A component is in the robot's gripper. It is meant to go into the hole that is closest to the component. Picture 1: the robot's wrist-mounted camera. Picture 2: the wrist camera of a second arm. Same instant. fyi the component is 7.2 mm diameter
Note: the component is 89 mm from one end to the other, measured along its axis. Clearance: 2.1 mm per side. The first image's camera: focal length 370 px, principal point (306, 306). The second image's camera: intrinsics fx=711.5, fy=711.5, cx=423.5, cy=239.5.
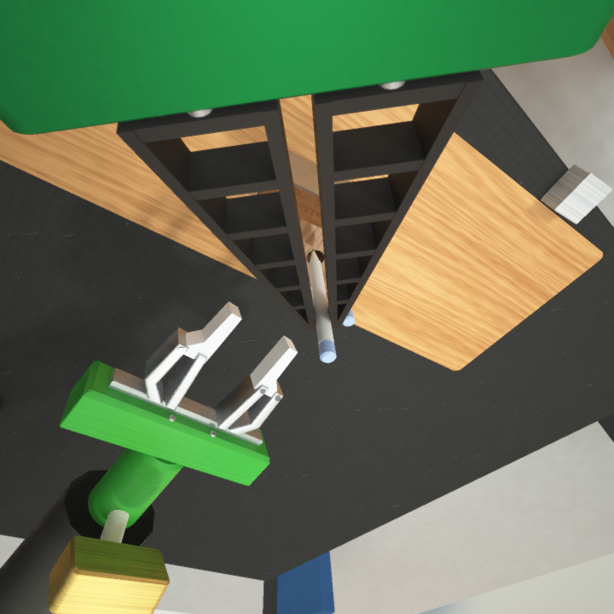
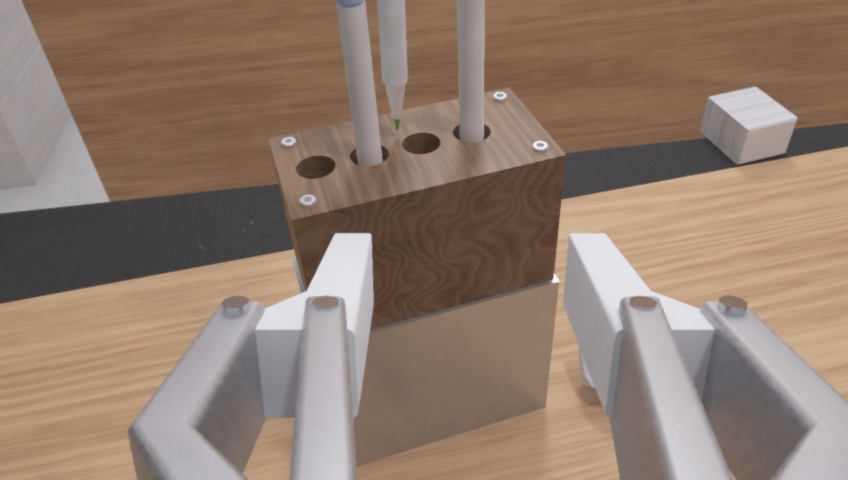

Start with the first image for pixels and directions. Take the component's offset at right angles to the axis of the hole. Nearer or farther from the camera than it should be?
nearer
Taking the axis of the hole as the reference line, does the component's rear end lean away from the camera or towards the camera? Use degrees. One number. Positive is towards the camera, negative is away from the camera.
-2
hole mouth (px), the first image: (315, 257)
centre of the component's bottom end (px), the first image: (312, 249)
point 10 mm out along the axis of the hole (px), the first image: (316, 266)
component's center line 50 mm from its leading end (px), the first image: (320, 301)
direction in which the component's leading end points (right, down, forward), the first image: [-0.06, -0.66, 0.75]
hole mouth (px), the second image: (421, 143)
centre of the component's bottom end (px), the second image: (397, 129)
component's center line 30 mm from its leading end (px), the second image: (392, 35)
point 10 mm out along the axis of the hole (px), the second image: (419, 114)
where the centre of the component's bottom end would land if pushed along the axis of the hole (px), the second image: (398, 136)
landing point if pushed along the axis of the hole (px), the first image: (312, 247)
